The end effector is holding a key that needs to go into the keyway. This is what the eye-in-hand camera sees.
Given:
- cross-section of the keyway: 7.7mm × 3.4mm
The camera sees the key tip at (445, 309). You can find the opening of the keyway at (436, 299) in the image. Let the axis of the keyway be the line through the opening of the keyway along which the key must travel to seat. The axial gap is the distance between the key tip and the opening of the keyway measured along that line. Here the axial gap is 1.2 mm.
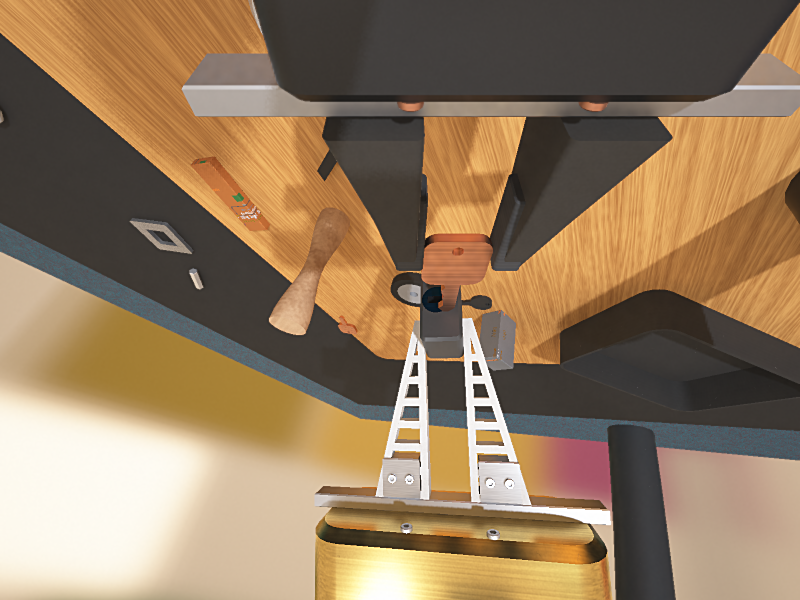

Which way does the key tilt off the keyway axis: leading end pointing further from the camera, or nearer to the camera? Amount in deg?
5° nearer
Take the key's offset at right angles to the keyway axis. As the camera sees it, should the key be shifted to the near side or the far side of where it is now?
the far side
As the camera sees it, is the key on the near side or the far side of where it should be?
the near side
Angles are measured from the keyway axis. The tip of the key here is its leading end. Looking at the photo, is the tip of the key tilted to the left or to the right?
To the left.
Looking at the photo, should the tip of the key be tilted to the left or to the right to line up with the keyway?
To the right.
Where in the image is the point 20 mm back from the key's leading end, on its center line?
(450, 281)
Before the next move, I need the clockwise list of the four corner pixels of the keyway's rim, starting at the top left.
(427, 296), (444, 295), (444, 302), (427, 303)
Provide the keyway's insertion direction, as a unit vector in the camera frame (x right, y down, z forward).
[0.19, 0.44, 0.88]
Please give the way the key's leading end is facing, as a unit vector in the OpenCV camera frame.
[0.00, 0.54, 0.84]
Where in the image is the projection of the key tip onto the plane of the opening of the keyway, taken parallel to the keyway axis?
(445, 310)
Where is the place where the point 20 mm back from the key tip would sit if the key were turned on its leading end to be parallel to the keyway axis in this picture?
(441, 286)
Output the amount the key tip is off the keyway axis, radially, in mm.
7
